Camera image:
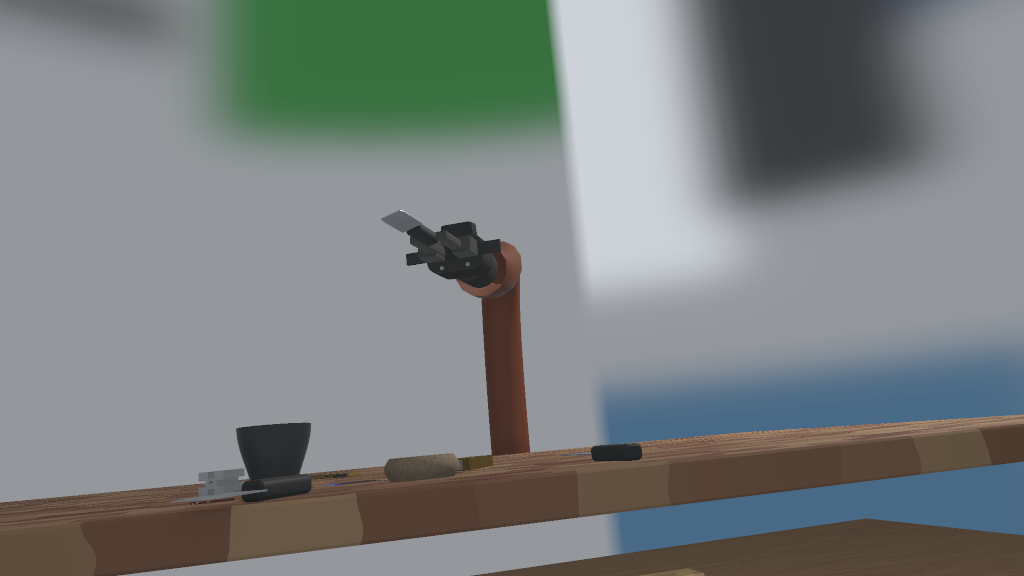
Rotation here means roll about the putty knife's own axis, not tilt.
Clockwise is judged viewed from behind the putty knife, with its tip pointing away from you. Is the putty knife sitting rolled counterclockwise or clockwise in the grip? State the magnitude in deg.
15° clockwise
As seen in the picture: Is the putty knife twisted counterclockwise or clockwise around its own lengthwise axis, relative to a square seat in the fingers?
Counterclockwise
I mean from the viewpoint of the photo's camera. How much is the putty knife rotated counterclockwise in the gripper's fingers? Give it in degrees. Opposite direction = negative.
15
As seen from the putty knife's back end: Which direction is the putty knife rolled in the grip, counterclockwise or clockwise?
Clockwise
